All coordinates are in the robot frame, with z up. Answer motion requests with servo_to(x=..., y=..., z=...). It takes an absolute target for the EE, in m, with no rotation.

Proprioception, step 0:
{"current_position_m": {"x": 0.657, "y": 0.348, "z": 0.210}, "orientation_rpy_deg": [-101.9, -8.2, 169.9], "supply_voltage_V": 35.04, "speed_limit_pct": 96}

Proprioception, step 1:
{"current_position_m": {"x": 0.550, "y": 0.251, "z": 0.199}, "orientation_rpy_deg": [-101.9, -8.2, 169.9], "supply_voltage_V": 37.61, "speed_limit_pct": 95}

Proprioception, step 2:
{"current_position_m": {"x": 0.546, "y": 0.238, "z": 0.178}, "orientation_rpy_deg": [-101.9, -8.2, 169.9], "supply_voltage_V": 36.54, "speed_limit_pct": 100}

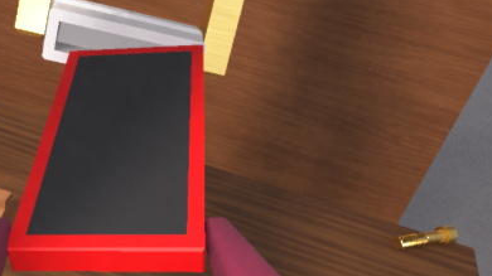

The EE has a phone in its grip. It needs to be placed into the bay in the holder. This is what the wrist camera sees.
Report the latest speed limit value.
100%
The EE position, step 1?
{"x": 0.550, "y": 0.251, "z": 0.199}
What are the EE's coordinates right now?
{"x": 0.546, "y": 0.238, "z": 0.178}
